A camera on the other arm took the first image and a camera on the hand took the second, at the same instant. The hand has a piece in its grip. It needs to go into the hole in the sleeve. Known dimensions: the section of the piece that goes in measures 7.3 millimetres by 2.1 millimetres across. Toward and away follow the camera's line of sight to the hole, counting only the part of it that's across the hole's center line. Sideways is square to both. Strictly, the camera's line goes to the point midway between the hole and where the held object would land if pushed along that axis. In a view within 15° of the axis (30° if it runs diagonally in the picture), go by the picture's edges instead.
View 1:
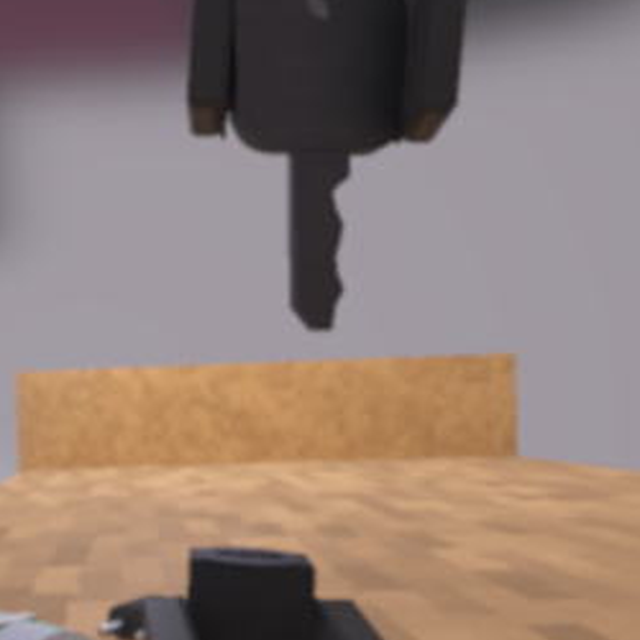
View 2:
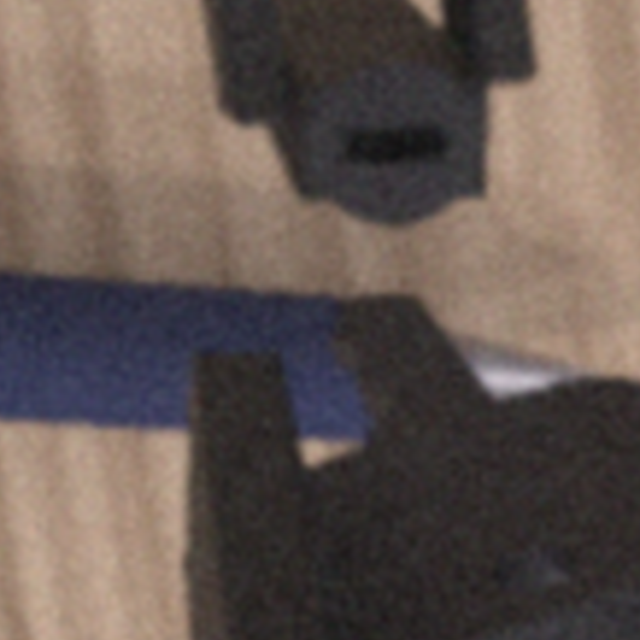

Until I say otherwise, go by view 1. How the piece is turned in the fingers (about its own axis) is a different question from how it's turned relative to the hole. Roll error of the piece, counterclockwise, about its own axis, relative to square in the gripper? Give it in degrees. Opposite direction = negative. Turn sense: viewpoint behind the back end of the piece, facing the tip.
19
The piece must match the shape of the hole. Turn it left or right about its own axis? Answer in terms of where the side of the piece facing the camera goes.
Left
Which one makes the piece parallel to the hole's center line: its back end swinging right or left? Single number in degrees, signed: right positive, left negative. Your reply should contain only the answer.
3
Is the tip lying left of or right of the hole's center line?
Right
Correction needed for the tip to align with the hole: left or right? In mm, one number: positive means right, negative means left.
-7
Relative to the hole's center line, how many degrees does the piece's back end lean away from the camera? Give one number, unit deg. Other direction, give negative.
-1
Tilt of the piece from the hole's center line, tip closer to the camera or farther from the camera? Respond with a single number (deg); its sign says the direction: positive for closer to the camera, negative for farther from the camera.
-1
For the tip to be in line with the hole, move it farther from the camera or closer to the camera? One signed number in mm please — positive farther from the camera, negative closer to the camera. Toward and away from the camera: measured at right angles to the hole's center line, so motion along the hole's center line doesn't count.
-4
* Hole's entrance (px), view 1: [249, 555]
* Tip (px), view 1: [320, 330]
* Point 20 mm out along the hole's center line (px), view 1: [256, 389]
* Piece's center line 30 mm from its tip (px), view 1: [318, 82]
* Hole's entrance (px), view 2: [395, 145]
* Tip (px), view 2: [356, 311]
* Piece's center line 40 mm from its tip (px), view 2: [550, 605]
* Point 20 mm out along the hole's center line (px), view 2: [450, 226]
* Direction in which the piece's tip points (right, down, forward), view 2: [-0.10, -0.19, 0.98]
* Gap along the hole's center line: 28 mm
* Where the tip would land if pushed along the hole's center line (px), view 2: [297, 185]
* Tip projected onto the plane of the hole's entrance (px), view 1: [310, 555]
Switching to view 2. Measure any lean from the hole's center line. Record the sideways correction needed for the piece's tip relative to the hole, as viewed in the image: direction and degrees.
Right, 3°
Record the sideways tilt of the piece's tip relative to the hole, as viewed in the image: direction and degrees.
Left, 3°
